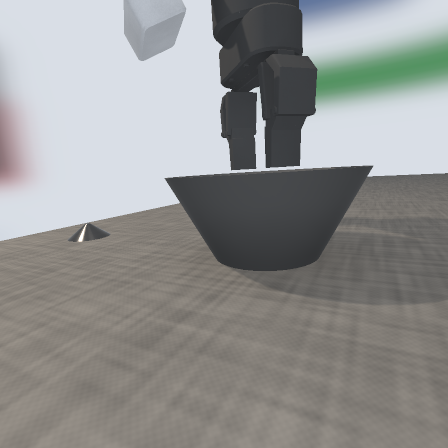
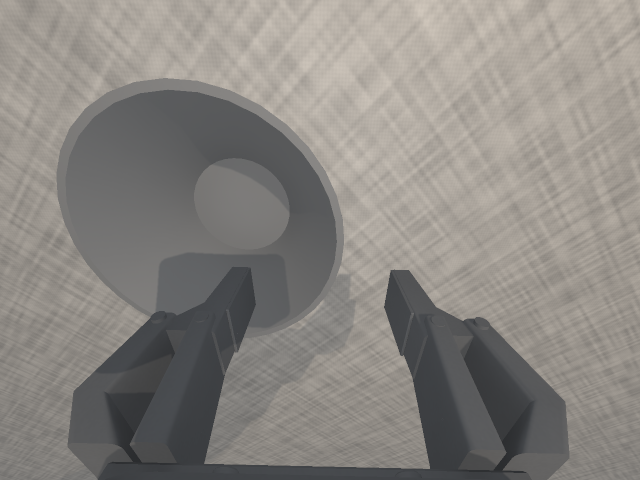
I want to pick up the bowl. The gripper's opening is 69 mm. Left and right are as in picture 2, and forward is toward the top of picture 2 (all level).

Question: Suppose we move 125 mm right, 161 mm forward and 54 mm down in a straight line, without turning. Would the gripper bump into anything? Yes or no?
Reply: Yes
